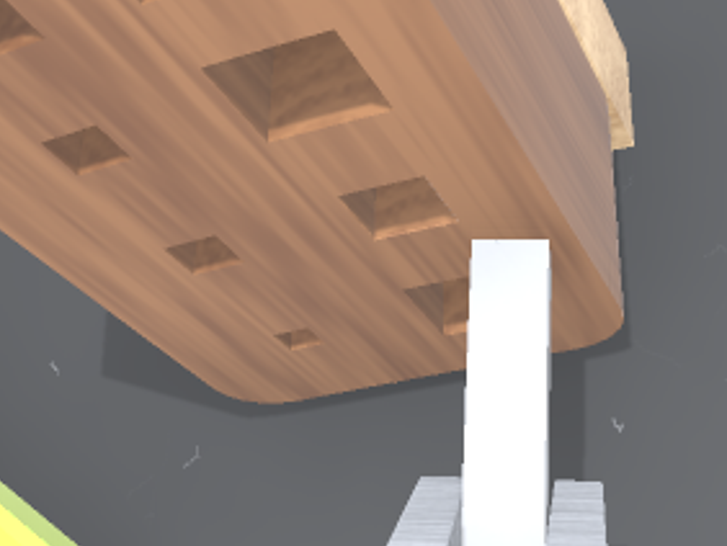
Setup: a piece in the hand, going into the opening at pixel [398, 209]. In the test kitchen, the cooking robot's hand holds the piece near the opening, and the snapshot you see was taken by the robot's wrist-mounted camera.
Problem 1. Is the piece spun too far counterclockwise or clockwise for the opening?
Clockwise
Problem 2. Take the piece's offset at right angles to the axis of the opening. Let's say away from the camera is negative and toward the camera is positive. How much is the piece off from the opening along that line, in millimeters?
-10.9 mm
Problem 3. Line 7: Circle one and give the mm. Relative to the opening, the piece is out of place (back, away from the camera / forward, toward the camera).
Back, away from the camera, 10.9 mm
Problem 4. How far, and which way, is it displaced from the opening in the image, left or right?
12.9 mm right
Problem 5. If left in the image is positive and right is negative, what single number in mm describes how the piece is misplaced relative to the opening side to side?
-12.9 mm
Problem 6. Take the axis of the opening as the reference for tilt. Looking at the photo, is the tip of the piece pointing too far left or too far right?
It's pointing too far right.
